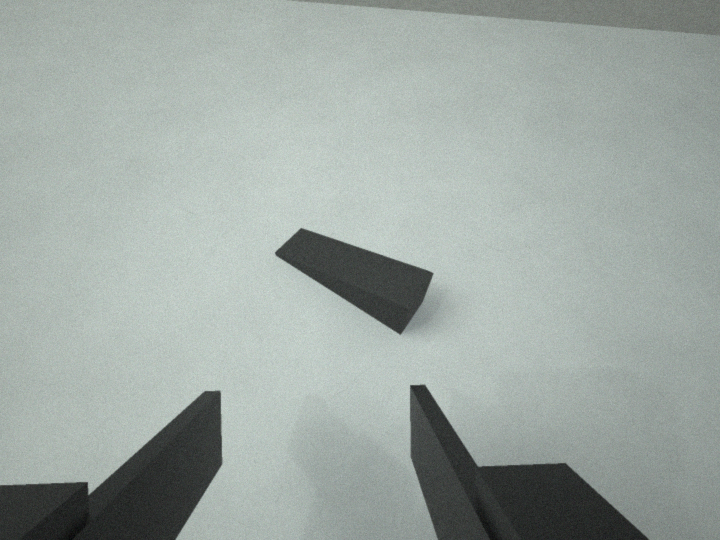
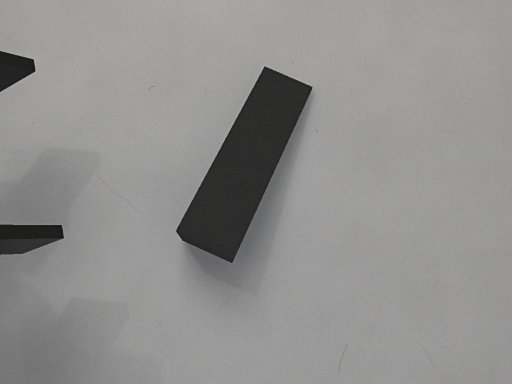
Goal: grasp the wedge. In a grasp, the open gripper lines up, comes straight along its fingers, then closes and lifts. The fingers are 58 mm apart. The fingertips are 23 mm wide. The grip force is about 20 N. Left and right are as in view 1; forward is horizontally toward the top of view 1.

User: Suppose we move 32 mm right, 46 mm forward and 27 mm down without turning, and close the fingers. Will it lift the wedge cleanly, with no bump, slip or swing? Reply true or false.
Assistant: false
